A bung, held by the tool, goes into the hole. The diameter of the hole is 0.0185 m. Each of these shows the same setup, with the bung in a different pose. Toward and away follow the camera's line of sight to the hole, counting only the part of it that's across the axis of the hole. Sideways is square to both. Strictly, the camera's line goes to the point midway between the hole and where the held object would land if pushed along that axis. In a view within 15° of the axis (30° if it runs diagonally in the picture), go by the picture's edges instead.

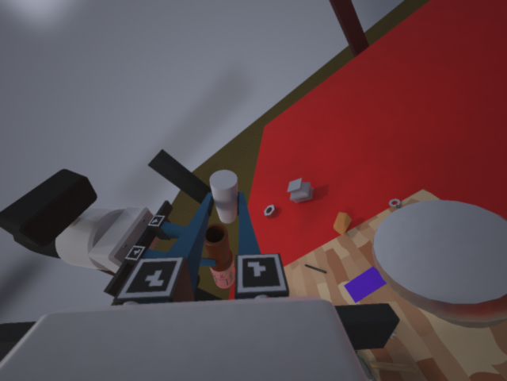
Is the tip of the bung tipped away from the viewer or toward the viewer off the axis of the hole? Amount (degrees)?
0°
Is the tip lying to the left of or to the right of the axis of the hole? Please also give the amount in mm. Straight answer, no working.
right, 14 mm
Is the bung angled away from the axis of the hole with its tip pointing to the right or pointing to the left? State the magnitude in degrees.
0°
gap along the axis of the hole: 29 mm

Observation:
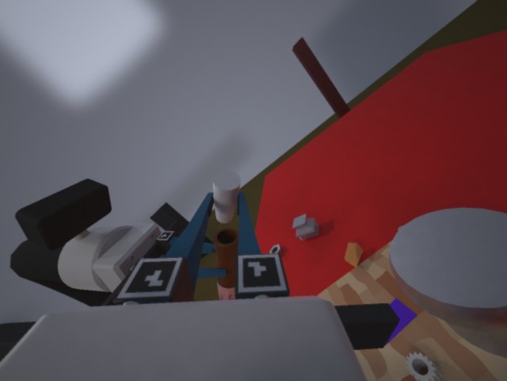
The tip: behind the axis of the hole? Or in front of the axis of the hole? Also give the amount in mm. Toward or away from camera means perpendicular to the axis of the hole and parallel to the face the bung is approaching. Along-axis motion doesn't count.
in front, 4 mm
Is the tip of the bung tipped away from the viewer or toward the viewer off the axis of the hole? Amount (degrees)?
away, 18°
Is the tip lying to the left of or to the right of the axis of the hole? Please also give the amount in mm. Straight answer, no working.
left, 1 mm
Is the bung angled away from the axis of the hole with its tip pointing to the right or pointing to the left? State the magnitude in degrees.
left, 5°
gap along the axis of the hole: 28 mm

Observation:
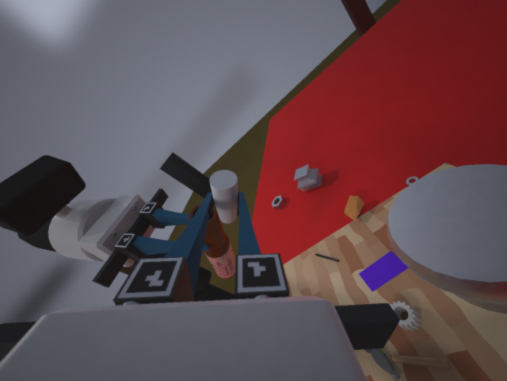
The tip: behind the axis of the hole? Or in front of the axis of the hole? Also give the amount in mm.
in front, 12 mm
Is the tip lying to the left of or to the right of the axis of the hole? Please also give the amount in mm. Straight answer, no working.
right, 19 mm
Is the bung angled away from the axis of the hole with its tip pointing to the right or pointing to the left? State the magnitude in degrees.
left, 5°
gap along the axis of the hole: 1 mm

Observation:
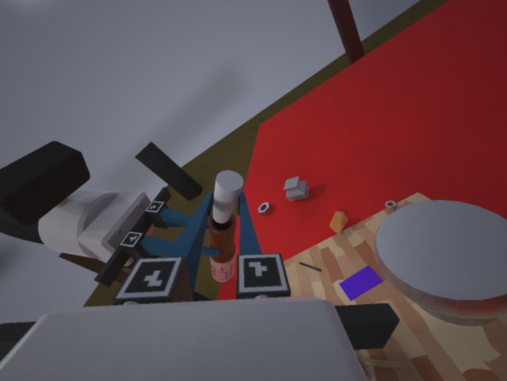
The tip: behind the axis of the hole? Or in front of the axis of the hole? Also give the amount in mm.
in front, 2 mm
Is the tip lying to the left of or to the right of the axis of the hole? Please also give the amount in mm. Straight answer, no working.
left, 1 mm
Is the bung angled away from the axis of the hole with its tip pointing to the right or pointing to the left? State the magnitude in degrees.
left, 8°
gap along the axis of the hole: 11 mm

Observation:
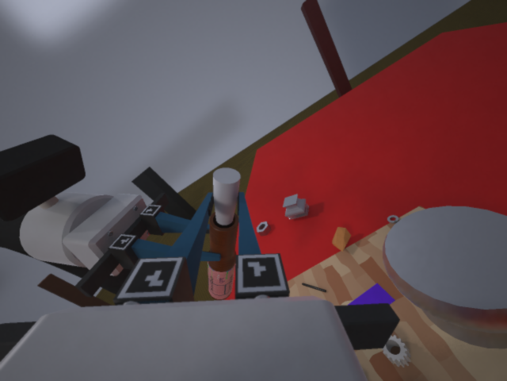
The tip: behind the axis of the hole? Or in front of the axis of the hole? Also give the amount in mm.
0 mm
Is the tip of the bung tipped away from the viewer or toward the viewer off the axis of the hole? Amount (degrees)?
0°
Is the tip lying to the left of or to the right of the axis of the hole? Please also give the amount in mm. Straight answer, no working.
0 mm
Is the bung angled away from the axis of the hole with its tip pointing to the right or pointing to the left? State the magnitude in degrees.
0°
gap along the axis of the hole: 1 mm

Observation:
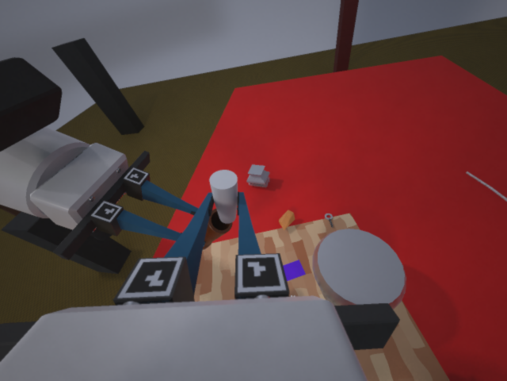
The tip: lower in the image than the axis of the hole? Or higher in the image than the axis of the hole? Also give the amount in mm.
lower, 2 mm
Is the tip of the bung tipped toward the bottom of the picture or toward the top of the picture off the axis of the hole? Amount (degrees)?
down, 12°
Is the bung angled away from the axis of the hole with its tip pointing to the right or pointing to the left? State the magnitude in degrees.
right, 29°
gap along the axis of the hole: 15 mm

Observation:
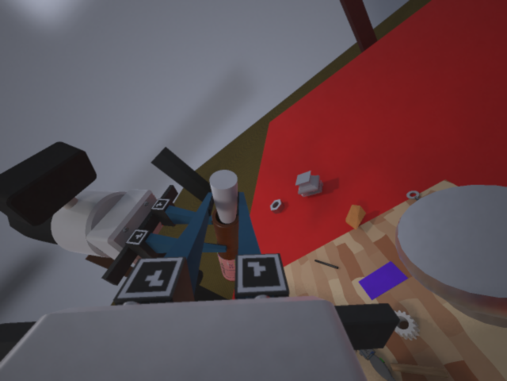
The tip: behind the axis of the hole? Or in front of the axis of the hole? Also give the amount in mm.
in front, 2 mm
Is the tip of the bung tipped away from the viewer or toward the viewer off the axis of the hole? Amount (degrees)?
0°
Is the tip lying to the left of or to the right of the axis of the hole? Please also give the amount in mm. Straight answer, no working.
right, 1 mm
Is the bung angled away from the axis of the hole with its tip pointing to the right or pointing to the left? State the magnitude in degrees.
0°
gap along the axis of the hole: 0 mm

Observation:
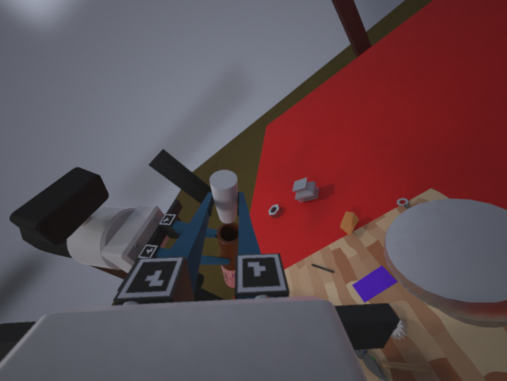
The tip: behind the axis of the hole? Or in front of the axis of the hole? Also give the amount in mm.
0 mm
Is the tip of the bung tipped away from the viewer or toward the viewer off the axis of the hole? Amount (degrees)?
0°
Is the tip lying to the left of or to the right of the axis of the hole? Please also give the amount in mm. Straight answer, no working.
0 mm
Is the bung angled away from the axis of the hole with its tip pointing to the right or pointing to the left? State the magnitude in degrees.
0°
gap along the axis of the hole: 26 mm
